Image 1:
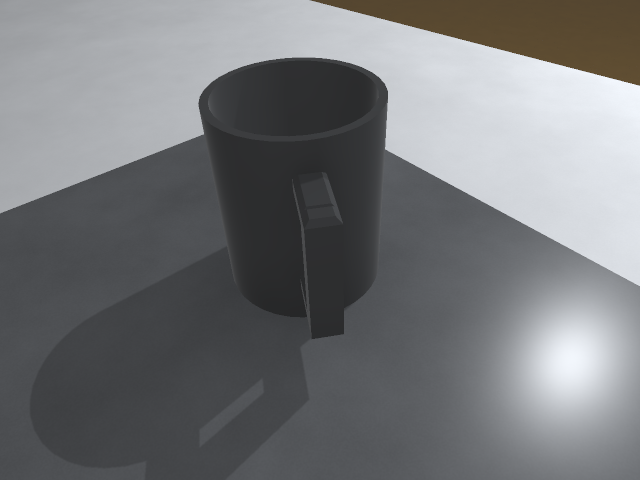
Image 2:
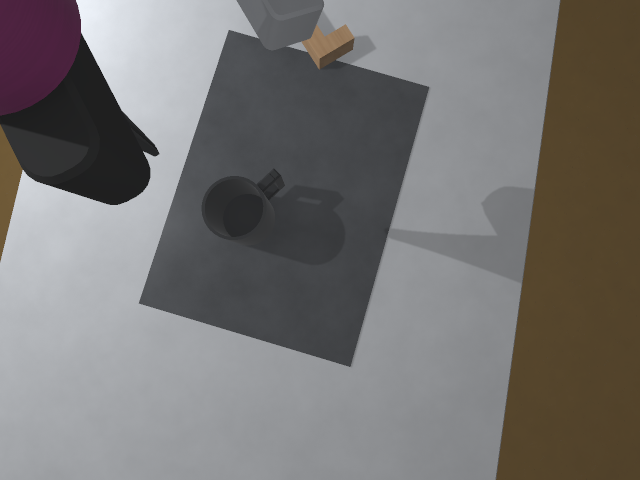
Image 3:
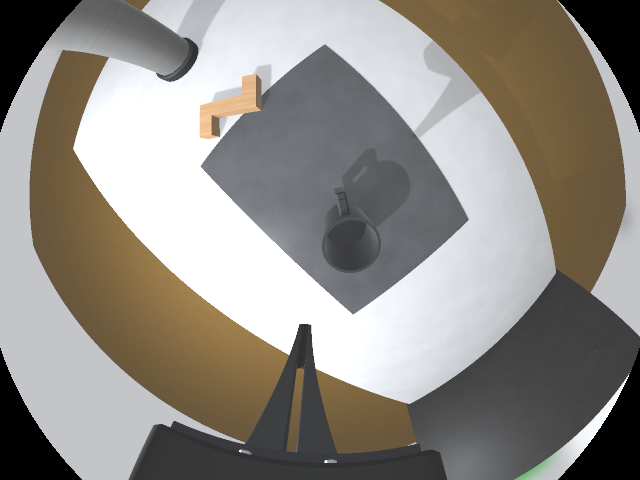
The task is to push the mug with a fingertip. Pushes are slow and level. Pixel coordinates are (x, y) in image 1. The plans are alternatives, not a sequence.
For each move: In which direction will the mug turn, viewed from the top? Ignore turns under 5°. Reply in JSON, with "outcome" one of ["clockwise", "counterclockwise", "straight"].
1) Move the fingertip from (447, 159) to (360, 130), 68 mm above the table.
{"outcome": "counterclockwise"}
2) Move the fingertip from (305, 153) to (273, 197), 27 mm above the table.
{"outcome": "counterclockwise"}
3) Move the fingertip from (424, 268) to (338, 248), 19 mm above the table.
{"outcome": "straight"}
